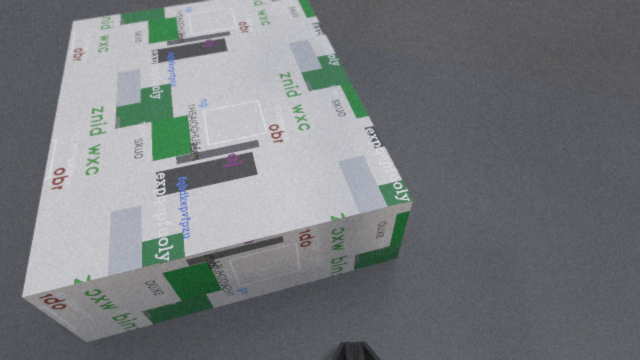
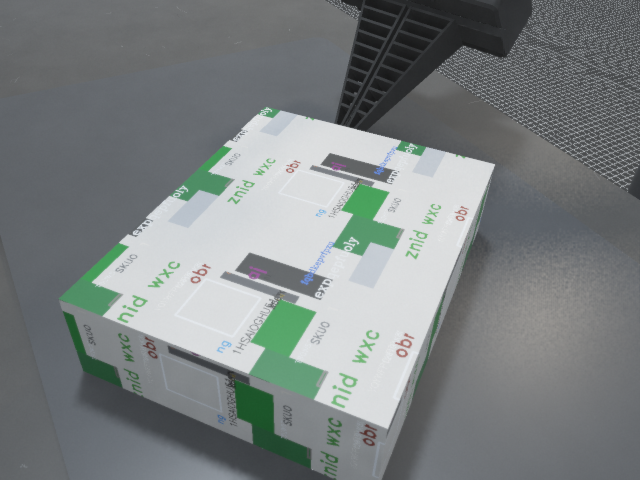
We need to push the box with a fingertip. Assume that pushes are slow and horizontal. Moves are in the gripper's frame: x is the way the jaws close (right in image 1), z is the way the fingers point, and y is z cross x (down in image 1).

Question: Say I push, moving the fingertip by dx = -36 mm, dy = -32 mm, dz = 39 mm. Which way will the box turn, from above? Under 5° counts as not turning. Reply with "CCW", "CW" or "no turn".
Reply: no turn
